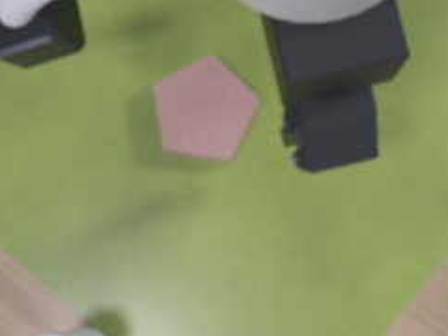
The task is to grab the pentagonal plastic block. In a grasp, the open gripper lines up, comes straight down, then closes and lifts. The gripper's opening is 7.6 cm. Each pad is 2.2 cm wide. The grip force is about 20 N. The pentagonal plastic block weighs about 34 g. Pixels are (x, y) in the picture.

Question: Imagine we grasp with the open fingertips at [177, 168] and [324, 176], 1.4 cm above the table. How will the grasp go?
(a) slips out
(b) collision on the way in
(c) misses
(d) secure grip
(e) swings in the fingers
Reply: b
